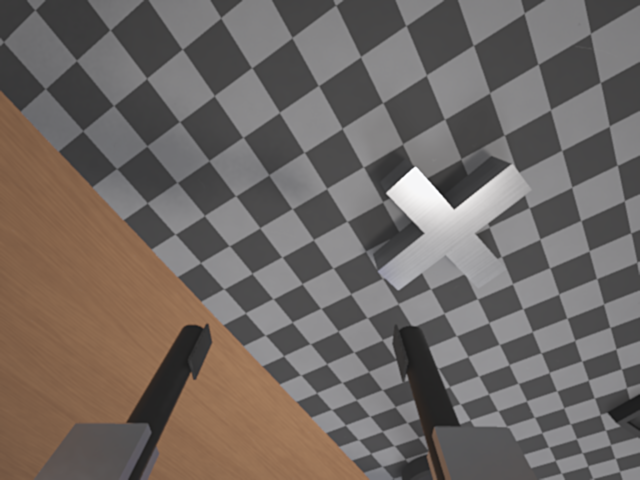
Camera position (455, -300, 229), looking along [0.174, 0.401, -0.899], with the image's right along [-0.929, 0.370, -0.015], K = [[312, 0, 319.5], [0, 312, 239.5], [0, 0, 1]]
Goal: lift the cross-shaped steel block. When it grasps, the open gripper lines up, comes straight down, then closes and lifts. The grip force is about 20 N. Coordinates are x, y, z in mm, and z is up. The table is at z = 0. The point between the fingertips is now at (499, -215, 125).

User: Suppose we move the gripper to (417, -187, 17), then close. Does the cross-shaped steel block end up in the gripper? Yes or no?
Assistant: Yes

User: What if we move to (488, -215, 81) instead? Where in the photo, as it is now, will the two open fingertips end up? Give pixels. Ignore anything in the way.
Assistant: (254, 270) and (396, 271)

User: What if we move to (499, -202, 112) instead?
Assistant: (233, 332) and (395, 333)

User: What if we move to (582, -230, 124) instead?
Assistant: (41, 356) and (209, 358)

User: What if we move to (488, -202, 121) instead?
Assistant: (249, 339) and (422, 340)

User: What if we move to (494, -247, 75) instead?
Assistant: (220, 220) and (367, 220)

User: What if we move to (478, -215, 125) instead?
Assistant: (255, 318) and (443, 319)

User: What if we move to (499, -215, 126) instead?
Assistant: (210, 333) and (393, 334)

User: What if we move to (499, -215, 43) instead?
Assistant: (251, 246) and (369, 246)
